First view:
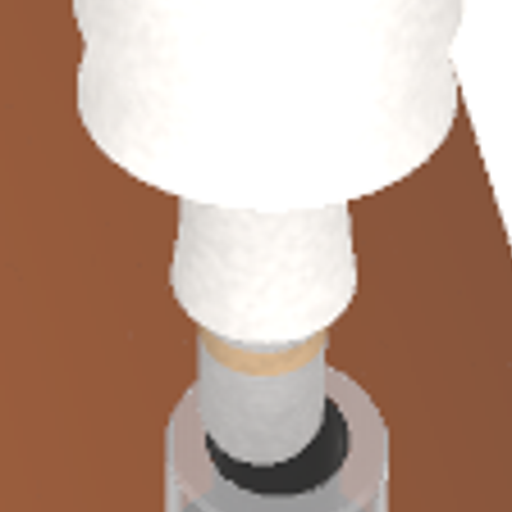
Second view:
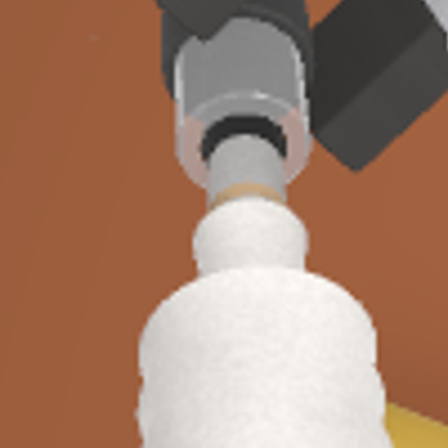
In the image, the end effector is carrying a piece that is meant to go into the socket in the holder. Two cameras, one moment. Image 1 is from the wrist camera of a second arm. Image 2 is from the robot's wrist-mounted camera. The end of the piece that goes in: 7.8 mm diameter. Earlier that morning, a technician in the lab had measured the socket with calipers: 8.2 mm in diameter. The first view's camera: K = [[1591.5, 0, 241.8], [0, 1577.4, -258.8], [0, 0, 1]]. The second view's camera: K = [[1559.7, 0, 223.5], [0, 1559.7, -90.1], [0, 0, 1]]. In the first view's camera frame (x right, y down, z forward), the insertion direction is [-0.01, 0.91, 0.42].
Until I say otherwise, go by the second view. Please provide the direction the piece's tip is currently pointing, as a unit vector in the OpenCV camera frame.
[-0.03, -0.51, 0.86]

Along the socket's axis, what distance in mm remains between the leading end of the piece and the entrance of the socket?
0.3 mm

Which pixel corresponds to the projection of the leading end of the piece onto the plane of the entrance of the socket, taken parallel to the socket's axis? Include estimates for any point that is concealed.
(244, 157)

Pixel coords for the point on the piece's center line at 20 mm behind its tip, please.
(254, 299)

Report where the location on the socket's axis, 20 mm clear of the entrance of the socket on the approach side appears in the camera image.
(253, 286)

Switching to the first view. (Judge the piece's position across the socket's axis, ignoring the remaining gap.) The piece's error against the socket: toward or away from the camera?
Away

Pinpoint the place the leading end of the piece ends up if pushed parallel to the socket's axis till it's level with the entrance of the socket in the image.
(261, 424)

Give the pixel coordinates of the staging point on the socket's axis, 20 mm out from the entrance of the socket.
(282, 189)

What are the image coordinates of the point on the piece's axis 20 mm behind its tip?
(265, 174)

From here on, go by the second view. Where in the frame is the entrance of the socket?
(243, 147)

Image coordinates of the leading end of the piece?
(244, 159)

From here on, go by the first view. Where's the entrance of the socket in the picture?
(277, 435)

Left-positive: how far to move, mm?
-1.0 mm

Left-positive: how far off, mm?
1.0 mm

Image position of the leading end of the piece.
(261, 421)
